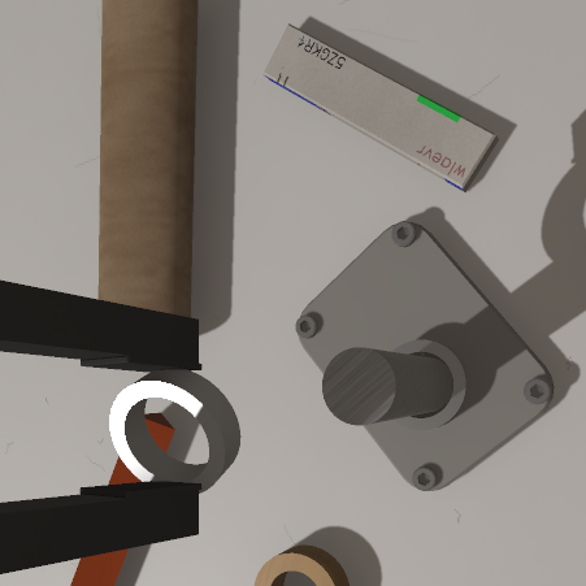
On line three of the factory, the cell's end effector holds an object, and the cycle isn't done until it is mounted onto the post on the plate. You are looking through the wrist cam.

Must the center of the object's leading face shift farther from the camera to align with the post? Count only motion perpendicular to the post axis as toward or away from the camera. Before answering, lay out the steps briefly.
Leading end at (184, 424), post at (358, 386)
Gap along the axis ≈ 12.1 mm
Pushed straight on, it lands at (217, 421)
Its miss has a component of 142.5 px farther from the camera
Scale that way ≈ 4.35 px/mm
Offset = 142.5 / 4.35 = 32.8 mm
So: No
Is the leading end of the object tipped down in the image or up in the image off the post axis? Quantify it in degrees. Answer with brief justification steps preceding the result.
Leading end at (184, 424)
10 mm back along its center line: (158, 447)
If it were straight, that would be at (153, 428)
The difference has a component of 20.2 px down in the image
At about 5.4 px/mm, that's 20.2 / 5.4 = 3.7 mm
Its back end leans asin(3.7 / 10) = 22° that way, so its leading end points up in the image
So: 22° up
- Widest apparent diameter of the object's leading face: 124 px
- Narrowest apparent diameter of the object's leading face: 95 px
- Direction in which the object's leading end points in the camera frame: [0.30, -0.42, 0.86]
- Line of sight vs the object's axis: 40°
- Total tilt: 22°
